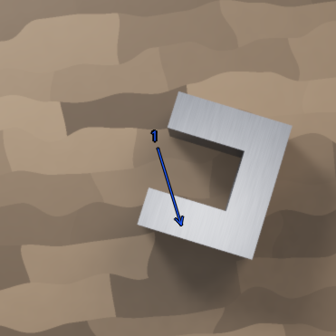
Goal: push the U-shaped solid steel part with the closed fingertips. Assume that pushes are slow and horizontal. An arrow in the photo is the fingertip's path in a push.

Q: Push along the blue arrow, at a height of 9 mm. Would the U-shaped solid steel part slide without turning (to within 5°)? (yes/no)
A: no
